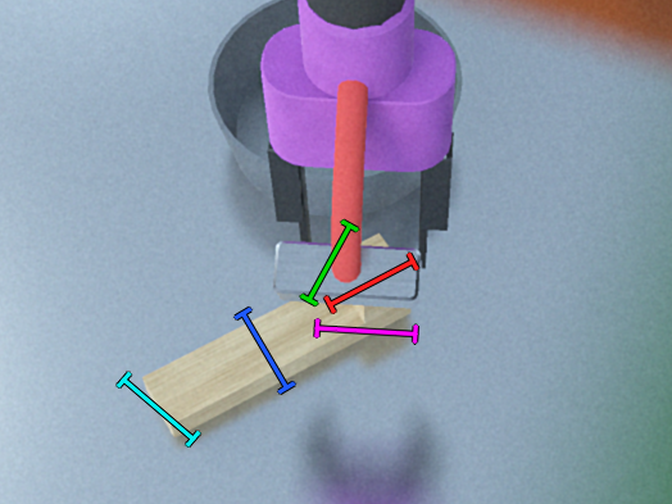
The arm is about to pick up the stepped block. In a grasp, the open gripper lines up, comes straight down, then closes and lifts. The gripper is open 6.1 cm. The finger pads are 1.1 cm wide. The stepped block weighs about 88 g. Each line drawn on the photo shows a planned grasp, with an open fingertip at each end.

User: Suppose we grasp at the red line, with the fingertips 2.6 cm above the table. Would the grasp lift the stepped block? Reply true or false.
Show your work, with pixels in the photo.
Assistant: Open fingertips: (330, 304) and (412, 261)
Way in: clear.
The fingers overlap it by 1.6 cm from their tips.
Width at the pads: 3.3 cm
Once gripped, the pads press on it head-on.
Weight: about 88 g
Center of mass: (300, 329), 5.2 cm horizontally from the middle of where it's gripped
The pads can hold that.
Answer: true
